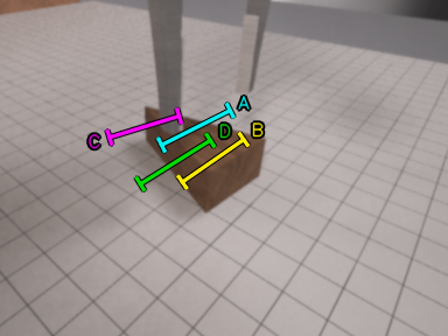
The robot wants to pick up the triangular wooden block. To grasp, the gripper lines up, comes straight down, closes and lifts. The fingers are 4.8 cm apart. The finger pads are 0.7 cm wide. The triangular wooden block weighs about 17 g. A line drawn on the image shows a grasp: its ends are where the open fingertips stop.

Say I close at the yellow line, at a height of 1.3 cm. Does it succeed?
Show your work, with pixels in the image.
Open fingertips: [182, 182] and [243, 139]
Way in: clear.
The fingers overlap it by 0.9 cm from their tips.
Width at the pads: 3.3 cm
Once gripped, the pads press on it about 15° from head-on.
Weight: about 17 g
Center of mass: [201, 154], 0.9 cm horizontally from the middle of where it's gripped
The pads can hold that.
Answer: Yes.
